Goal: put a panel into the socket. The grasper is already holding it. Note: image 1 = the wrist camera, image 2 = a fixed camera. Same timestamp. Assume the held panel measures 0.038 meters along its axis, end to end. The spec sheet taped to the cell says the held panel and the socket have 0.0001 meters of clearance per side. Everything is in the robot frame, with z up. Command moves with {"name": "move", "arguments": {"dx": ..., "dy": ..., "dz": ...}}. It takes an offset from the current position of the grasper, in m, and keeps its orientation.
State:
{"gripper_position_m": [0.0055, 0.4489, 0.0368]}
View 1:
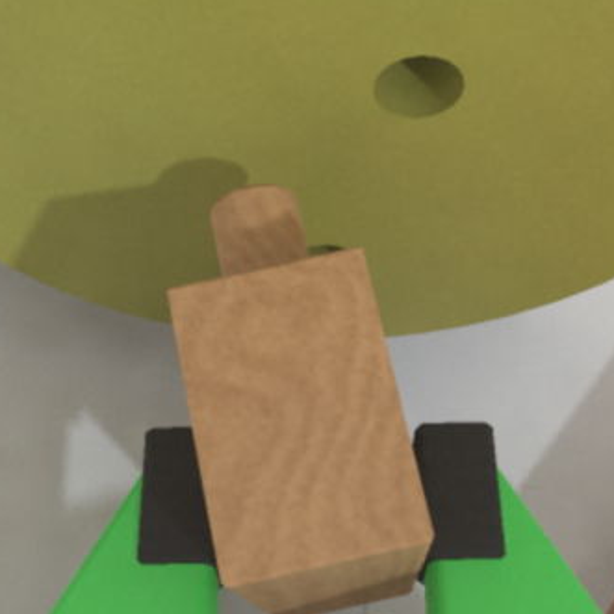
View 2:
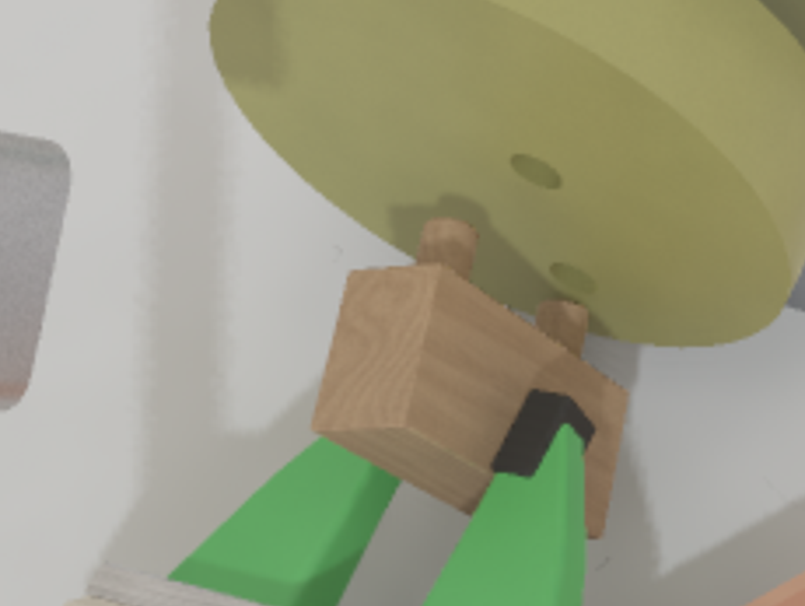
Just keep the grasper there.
{"name": "move", "arguments": {"dx": 0.0000, "dy": 0.0000, "dz": 0.0000}}
